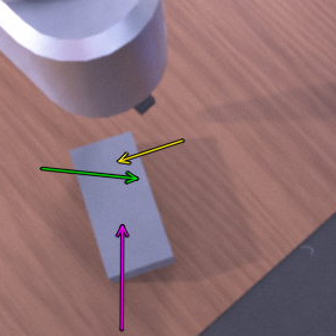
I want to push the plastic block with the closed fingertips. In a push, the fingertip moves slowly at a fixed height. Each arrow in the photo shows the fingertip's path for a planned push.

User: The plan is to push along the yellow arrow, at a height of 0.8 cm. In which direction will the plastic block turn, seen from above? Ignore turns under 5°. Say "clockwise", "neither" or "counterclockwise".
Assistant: counterclockwise
